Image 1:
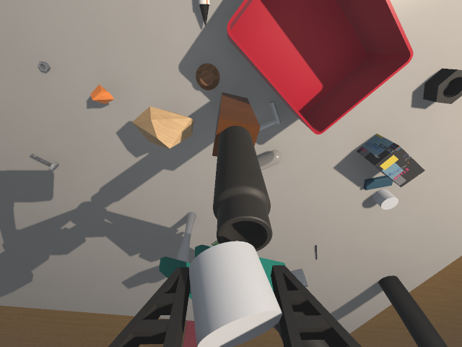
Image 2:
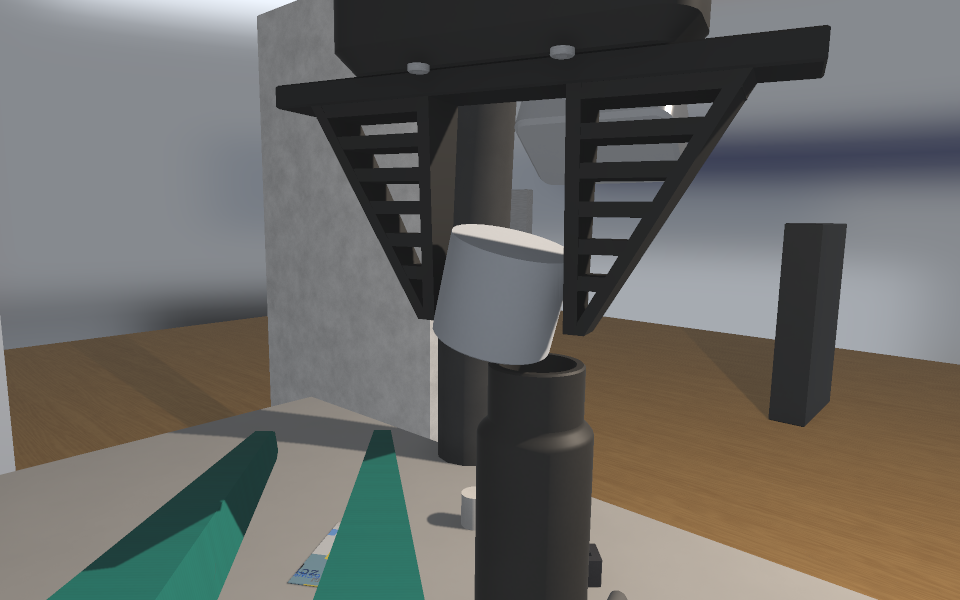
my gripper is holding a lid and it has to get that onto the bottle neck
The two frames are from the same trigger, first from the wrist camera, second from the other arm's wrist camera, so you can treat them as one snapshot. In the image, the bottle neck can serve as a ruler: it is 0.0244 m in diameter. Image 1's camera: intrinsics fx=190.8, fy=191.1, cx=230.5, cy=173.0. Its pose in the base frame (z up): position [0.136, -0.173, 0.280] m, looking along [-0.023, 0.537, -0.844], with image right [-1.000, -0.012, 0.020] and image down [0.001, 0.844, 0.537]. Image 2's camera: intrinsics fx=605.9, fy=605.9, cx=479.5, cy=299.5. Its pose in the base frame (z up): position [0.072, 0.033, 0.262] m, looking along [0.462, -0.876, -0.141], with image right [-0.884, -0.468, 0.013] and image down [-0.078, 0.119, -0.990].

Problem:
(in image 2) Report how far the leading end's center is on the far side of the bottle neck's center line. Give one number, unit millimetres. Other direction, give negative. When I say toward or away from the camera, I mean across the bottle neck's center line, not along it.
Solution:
-3

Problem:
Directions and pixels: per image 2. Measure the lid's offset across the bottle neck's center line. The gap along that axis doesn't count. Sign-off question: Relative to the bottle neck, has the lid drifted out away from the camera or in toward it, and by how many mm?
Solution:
In toward the camera, 3 mm

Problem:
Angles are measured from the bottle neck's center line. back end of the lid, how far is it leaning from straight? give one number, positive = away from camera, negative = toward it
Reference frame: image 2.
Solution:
-10°

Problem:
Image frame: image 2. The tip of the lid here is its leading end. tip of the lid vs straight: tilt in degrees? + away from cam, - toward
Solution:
+10°
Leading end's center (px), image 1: x=223, y=262
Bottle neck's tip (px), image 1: x=244, y=237
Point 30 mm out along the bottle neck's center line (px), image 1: x=252, y=318
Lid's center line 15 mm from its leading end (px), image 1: x=233, y=300
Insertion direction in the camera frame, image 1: [-0.02, -0.54, 0.84]
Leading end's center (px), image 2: x=490, y=337
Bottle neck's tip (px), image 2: x=536, y=362
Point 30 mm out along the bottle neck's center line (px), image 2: x=540, y=242
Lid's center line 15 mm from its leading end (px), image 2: x=504, y=280
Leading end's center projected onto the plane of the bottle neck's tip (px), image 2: x=490, y=364
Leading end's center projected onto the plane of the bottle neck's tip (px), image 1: x=223, y=248
